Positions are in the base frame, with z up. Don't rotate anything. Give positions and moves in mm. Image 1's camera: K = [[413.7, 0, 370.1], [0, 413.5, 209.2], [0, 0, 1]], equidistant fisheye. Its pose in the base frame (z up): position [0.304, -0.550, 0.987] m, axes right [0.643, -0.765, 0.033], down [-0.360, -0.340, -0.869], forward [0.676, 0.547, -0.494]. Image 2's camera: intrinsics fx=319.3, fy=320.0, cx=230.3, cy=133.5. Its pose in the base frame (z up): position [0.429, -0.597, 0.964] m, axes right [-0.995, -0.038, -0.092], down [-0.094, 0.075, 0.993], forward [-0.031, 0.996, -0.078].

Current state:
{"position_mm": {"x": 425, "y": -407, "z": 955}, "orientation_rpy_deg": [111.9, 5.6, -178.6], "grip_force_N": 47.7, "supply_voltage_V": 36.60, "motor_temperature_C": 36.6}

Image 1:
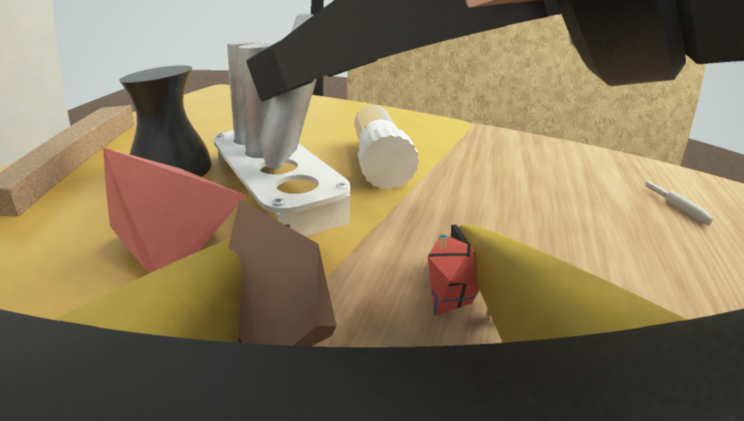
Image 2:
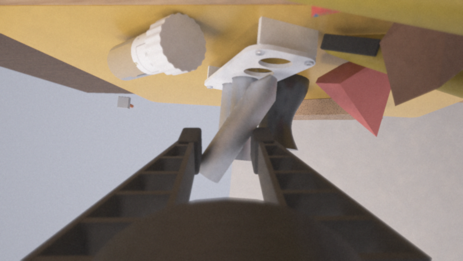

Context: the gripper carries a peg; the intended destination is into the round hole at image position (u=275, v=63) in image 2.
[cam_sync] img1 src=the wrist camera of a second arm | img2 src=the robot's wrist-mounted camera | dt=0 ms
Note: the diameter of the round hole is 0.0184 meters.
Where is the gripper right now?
{"x": 425, "y": -407, "z": 955}
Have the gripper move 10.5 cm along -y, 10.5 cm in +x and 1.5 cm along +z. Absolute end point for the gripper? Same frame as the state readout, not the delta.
{"x": 530, "y": -512, "z": 970}
